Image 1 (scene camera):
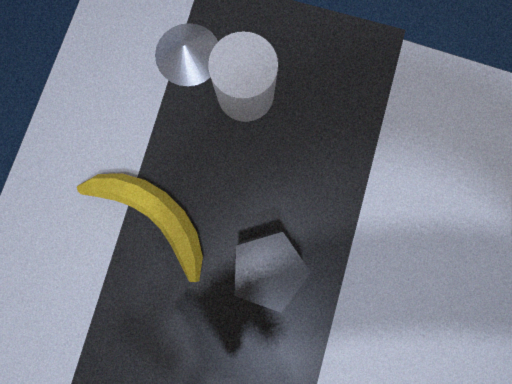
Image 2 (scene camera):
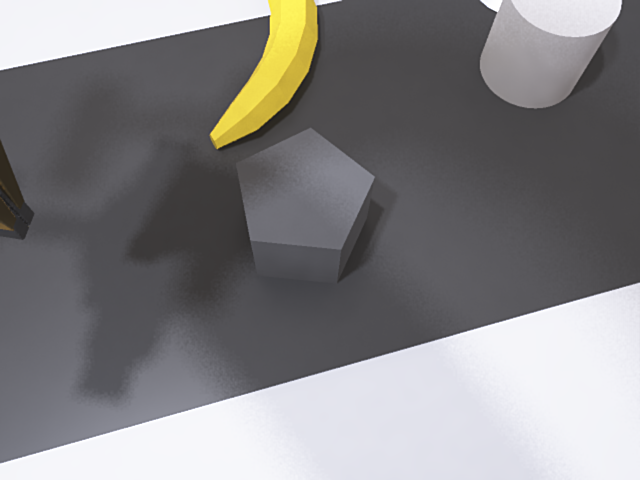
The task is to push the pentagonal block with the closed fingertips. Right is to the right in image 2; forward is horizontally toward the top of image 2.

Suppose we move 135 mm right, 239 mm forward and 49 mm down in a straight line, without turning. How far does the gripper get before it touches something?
All the way
